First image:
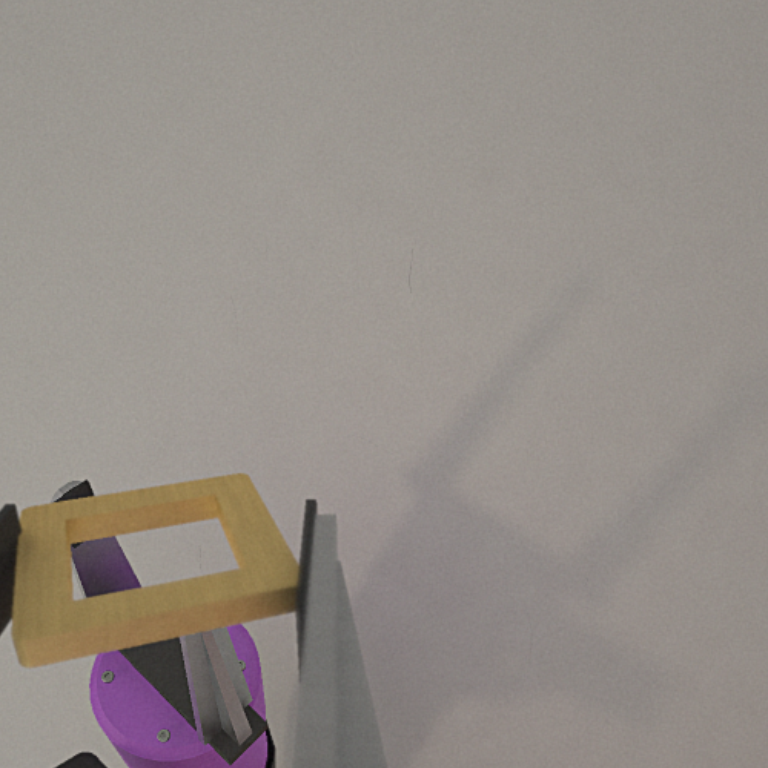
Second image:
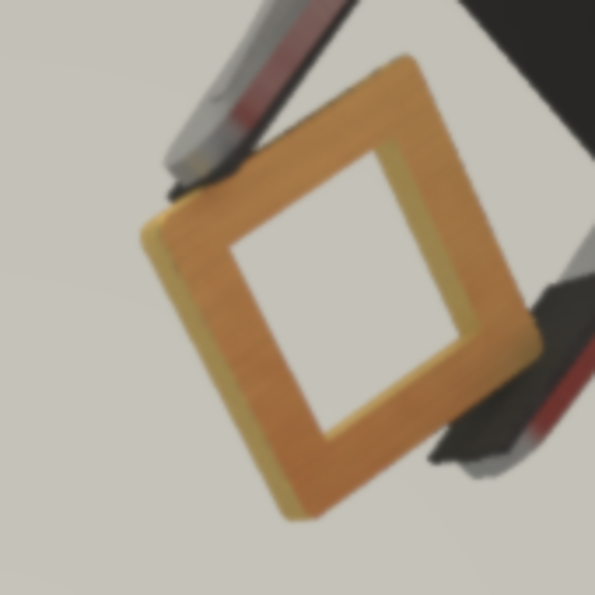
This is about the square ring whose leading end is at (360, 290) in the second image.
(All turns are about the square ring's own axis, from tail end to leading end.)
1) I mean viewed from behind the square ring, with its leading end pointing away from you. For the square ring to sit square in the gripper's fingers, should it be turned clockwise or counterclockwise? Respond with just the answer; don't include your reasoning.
clockwise
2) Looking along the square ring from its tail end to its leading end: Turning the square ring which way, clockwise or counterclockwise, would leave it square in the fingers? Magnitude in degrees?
clockwise, 19.4 deg
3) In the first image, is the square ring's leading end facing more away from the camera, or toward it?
away
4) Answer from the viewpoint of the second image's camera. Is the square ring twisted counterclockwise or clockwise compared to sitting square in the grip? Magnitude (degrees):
clockwise, 19.4 deg
